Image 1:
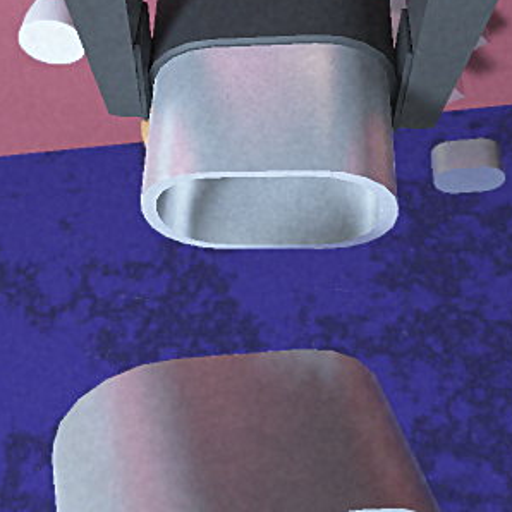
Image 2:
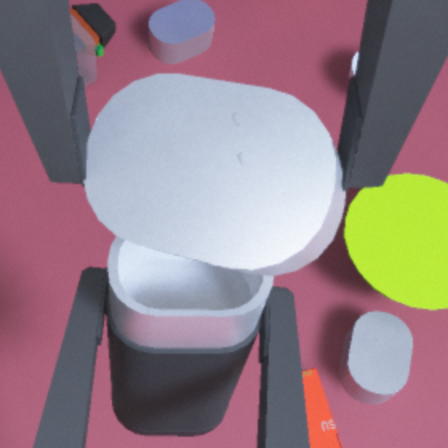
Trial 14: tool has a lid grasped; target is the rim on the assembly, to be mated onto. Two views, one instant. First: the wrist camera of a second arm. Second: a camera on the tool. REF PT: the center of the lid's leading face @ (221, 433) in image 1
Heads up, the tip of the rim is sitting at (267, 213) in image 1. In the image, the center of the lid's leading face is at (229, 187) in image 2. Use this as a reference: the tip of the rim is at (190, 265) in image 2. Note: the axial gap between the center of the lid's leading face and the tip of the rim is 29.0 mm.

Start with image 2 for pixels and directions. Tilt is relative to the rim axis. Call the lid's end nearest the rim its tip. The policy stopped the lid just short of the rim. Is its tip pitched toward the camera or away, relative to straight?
Its tip is pitched away from the camera.

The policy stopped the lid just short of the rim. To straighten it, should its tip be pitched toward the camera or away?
Its tip should be pitched toward the camera.

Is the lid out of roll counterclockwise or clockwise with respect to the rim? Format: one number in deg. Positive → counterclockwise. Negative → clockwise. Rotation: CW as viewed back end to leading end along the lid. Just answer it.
-18

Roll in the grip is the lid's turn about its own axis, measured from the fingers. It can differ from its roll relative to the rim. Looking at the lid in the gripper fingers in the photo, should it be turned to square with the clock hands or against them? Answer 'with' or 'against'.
against

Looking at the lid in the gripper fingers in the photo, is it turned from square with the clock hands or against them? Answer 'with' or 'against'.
with

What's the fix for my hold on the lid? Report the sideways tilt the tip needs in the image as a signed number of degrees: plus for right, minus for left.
-14°

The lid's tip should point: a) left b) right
a

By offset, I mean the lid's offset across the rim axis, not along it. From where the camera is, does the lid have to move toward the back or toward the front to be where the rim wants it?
front

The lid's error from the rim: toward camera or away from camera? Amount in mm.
Away from camera, 3.8 mm.
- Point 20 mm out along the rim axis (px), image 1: (264, 355)
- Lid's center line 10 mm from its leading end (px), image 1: (242, 508)
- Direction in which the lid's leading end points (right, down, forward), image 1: [-0.19, -0.53, 0.82]
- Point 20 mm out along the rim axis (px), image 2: (197, 222)
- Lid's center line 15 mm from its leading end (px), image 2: (210, 173)
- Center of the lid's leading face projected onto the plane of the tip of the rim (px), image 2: (215, 253)
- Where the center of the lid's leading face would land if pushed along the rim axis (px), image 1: (231, 222)
